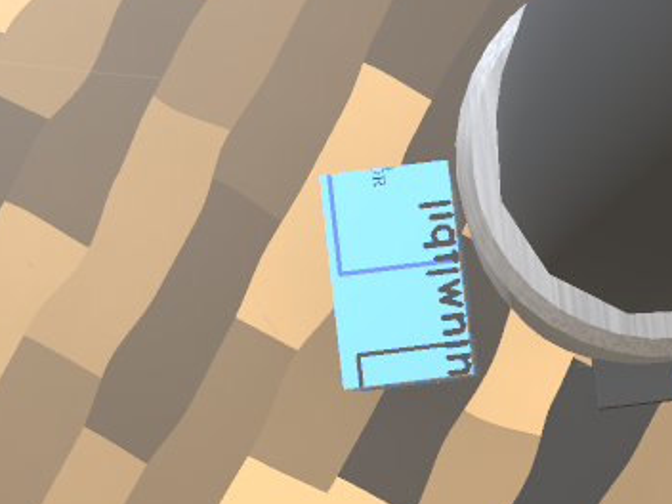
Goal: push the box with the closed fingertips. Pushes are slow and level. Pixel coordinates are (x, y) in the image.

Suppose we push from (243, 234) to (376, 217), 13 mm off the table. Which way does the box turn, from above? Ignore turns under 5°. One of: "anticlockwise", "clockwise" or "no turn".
clockwise
